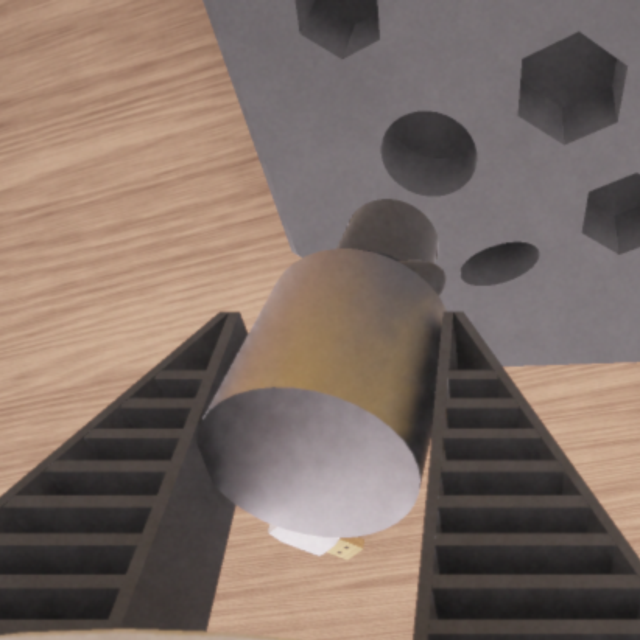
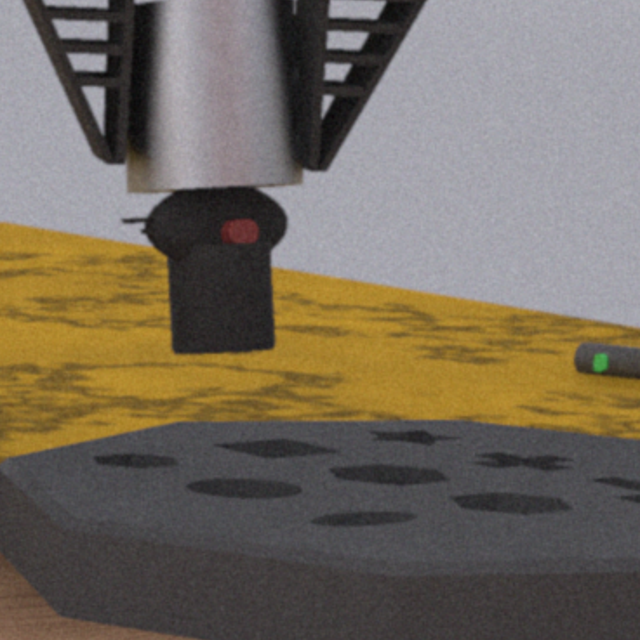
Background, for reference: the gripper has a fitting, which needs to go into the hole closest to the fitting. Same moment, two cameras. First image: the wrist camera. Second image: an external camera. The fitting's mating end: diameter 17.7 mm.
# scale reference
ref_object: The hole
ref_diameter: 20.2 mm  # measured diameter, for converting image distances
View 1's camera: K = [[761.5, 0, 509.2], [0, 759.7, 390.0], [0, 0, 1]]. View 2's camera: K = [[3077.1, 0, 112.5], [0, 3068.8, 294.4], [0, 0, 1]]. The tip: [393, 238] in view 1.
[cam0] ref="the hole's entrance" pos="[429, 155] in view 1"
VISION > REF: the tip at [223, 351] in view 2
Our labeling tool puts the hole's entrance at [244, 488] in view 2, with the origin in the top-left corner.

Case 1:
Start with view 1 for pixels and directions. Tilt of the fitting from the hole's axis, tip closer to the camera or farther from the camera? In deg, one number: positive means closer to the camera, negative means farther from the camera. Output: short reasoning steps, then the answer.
If it were straight, the fitting would be seen about 38° from end-on
It's seen about 34° from end-on
Its rear end leans 38 - 34 = 4° closer to the camera, so its tip points farther from the camera
Answer: -4

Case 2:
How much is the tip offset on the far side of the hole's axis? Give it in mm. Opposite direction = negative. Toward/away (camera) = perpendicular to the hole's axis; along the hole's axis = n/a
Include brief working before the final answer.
View 1: tip at [393, 238], hole at [429, 155]
View 2: tip at [223, 351], hole at [244, 488]
Let g be the gap along the axis, d the offset away from view 1's camera, and s the offset to the right in view 1
s ≈ -4.1 mm
In view 1 it looks 16.3 mm out along the axis: 0.53 g + 0.85 d + 0.02 s = 16.3
In view 2 it looks 23.1 mm out along the axis: 0.99 g - 0.17 d - 0.01 s = 23.1
Solving: g = 24.0 mm, d = 4.3 mm
Answer: 4.3

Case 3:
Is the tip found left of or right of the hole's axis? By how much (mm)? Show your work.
Tip at [393, 238], hole at [429, 155]
Gap along the axis ≈ 24.1 mm
Pushed straight in, it lands at [407, 168]
Its miss has a component of 19.5 px left
Scale that way ≈ 4.82 px/mm
Offset = 19.5 / 4.82 = 4.0 mm
Answer: Left, 4.0 mm
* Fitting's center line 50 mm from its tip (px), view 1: [326, 421]
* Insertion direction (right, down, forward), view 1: [0.02, -0.75, 0.66]
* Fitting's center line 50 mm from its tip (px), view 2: [208, 58]
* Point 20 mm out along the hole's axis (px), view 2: [248, 373]
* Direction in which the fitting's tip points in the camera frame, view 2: [0.05, 1.00, 0.01]
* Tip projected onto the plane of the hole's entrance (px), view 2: [219, 491]

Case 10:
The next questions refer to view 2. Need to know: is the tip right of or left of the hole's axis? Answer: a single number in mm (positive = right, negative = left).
-4.3

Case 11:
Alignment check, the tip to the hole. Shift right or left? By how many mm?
Right, 4.3 mm
